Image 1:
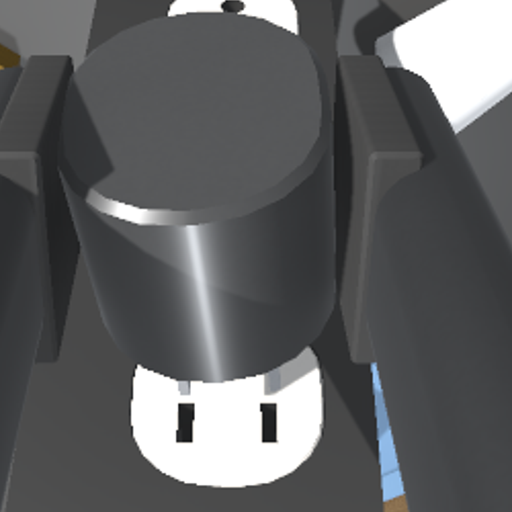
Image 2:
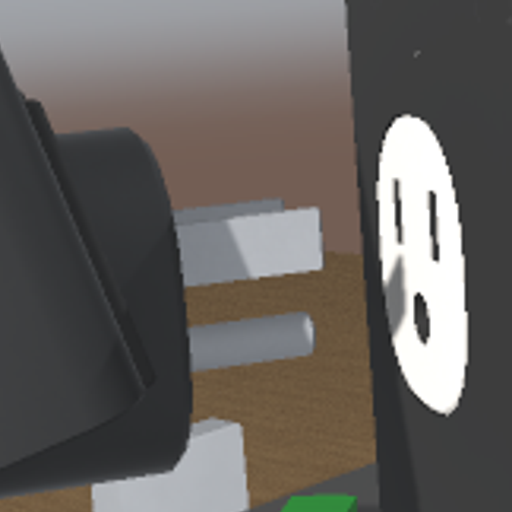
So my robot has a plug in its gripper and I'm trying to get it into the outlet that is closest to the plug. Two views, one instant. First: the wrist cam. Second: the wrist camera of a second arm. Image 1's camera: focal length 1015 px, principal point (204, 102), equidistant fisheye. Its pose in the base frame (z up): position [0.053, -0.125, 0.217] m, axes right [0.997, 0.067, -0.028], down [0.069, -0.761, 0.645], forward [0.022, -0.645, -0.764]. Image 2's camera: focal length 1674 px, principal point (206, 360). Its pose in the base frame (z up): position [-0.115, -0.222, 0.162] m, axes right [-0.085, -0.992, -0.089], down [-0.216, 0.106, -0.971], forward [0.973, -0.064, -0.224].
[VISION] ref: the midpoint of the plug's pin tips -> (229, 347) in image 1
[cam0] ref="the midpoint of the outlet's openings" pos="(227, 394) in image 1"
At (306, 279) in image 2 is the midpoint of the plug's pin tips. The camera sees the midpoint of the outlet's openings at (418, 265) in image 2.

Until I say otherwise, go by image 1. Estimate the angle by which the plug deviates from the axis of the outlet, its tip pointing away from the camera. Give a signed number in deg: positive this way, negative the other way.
0
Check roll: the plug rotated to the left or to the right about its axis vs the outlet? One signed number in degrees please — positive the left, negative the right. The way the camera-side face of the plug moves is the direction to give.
-2
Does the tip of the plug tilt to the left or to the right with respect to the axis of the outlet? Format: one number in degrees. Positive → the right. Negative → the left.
4
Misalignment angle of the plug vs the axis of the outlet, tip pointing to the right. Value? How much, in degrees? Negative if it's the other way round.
4
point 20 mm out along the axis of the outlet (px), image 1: (225, 316)
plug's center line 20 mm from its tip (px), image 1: (215, 259)
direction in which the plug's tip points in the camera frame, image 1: [0.11, 0.76, 0.64]
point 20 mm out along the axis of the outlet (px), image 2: (239, 287)
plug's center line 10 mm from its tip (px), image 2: (217, 290)
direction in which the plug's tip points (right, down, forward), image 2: [0.96, -0.14, 0.23]
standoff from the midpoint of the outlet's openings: 12 mm
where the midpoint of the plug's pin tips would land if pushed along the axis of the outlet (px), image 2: (416, 265)
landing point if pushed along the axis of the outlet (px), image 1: (230, 394)
